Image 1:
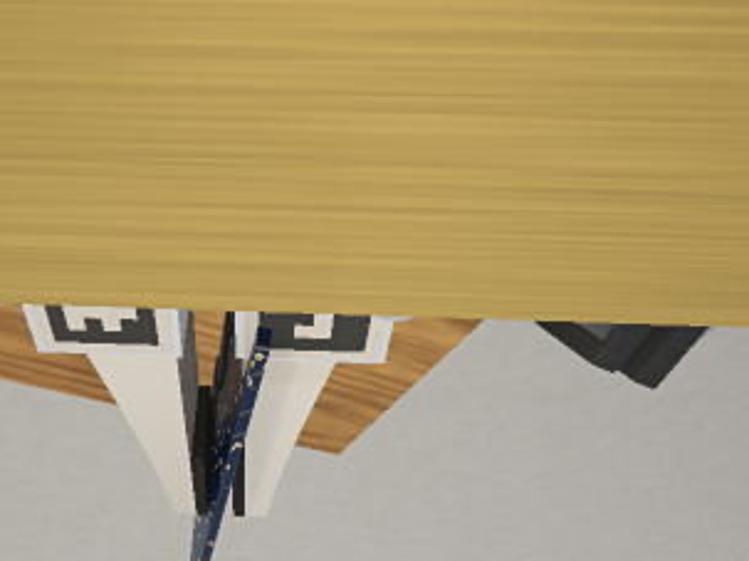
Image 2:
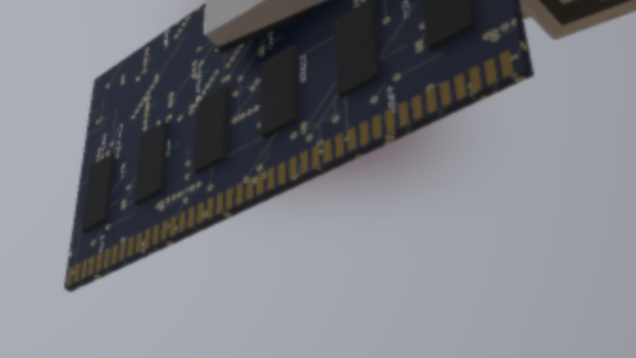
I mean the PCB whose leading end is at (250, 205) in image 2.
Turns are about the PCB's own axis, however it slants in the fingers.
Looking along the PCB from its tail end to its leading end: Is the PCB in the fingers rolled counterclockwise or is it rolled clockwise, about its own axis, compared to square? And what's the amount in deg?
9 degrees clockwise
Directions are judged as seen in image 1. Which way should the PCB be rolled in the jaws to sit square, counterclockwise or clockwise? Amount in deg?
9 degrees counterclockwise
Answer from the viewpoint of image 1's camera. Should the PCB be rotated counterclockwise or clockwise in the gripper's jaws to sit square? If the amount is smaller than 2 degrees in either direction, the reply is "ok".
counterclockwise
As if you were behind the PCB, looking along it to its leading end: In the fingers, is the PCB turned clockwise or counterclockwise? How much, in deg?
9 degrees clockwise
